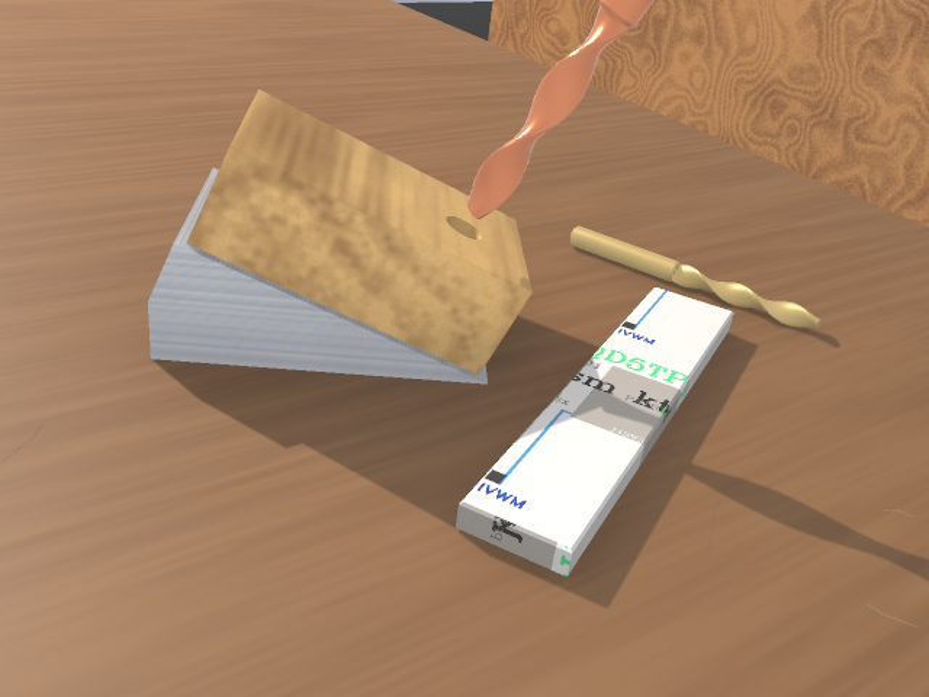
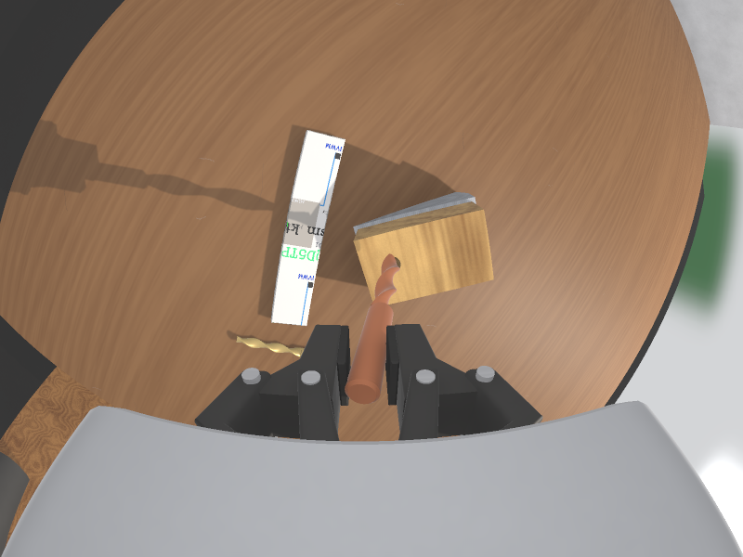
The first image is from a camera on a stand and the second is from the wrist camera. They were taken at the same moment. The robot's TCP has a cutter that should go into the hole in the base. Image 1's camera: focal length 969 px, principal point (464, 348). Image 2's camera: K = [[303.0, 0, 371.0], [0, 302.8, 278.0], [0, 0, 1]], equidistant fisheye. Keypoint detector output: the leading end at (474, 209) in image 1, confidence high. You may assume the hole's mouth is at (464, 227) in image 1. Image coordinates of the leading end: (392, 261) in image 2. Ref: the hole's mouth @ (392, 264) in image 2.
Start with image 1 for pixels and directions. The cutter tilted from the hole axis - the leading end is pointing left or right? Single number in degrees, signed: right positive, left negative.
-5
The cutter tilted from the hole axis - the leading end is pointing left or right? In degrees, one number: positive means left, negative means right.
5
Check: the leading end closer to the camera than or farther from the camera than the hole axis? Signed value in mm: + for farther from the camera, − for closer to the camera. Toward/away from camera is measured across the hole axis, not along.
-4.5
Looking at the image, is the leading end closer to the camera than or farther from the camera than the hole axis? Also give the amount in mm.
Closer, 4.5 mm
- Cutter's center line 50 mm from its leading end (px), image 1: (601, 35)
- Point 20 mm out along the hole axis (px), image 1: (504, 160)
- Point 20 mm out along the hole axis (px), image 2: (392, 278)
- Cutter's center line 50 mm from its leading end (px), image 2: (382, 305)
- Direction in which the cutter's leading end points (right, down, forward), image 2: [0.14, -0.41, 0.90]
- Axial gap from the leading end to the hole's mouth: 6.9 mm
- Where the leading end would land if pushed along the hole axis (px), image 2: (391, 257)
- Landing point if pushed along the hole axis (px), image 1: (461, 232)
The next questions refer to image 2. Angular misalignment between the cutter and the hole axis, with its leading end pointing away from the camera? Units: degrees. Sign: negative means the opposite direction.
0
